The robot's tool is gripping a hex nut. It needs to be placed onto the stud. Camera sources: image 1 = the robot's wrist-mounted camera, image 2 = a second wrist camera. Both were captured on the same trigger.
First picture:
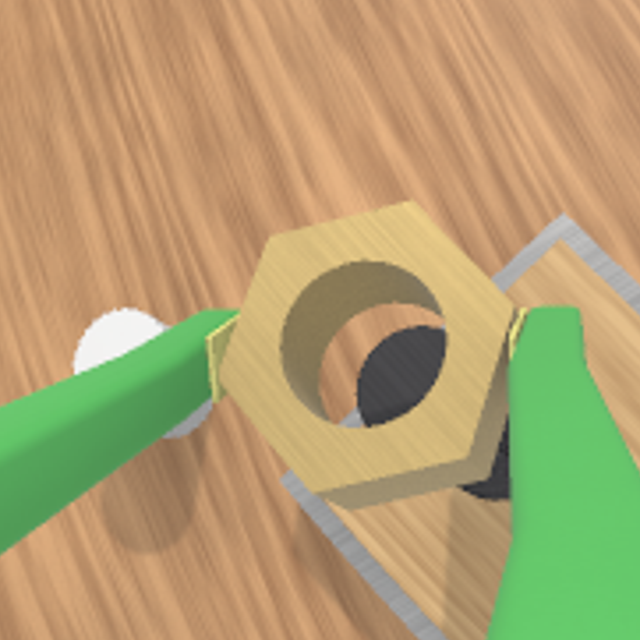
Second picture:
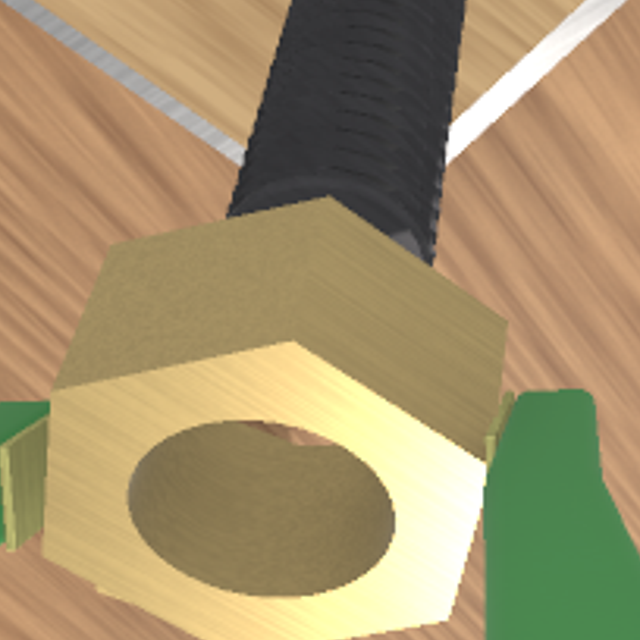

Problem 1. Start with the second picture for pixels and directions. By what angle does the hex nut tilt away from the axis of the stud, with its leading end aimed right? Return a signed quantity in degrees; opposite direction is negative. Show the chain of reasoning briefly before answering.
Leading end at (300, 362)
20 mm back along its center line: (263, 510)
If it were straight, that would be at (269, 504)
The difference has a component of 4.3 px left
At about 11.14 px/mm, that's 4.3 / 11.14 = 0.4 mm
Its tail end leans asin(0.4 / 20) = 1° that way, so its leading end points right
Final answer: +1

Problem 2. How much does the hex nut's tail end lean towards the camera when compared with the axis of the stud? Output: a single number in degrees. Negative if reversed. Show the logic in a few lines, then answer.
Leading end at (300, 362)
20 mm back along its center line: (263, 510)
If it were straight, that would be at (269, 504)
The difference has a component of 6.6 px farther from the camera
At about 7.59 px/mm, that's 6.6 / 7.59 = 0.9 mm
Its tail end leans asin(0.9 / 20) = 3° that way, so its leading end points closer to the camera
Final answer: -3
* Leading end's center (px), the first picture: (393, 376)
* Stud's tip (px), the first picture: (419, 389)
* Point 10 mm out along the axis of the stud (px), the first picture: (405, 378)
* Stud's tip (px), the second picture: (324, 267)
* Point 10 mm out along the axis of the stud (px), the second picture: (312, 324)
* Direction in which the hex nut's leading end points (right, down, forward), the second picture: [-0.03, -0.63, 0.78]
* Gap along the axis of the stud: 17.6 mm
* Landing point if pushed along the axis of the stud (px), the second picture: (322, 257)
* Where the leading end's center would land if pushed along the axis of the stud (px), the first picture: (419, 397)
